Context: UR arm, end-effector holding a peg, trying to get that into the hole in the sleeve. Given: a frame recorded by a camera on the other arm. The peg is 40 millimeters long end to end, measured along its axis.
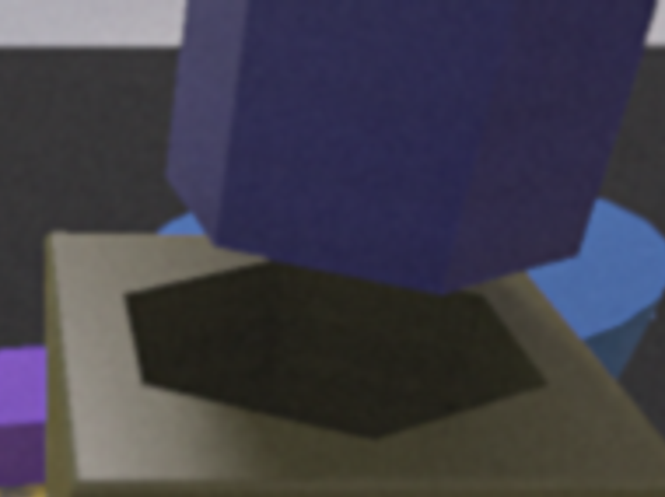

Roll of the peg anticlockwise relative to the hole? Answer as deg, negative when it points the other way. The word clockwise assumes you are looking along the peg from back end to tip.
6.2
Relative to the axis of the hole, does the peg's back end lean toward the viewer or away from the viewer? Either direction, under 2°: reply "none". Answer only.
none
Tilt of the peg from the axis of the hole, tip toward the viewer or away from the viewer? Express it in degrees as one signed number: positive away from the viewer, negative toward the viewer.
-1.5
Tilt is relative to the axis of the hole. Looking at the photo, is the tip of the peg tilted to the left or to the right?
To the left.
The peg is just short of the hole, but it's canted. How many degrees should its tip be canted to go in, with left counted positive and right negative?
-2.8°
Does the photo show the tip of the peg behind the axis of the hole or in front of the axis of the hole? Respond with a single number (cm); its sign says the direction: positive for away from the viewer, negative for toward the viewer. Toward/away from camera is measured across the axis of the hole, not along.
0.67
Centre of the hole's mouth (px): [324, 336]
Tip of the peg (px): [365, 215]
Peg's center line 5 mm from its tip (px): [386, 114]
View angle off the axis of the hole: 68.4°
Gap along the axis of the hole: 0.42 cm
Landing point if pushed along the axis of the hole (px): [353, 293]
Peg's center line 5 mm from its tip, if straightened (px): [381, 114]
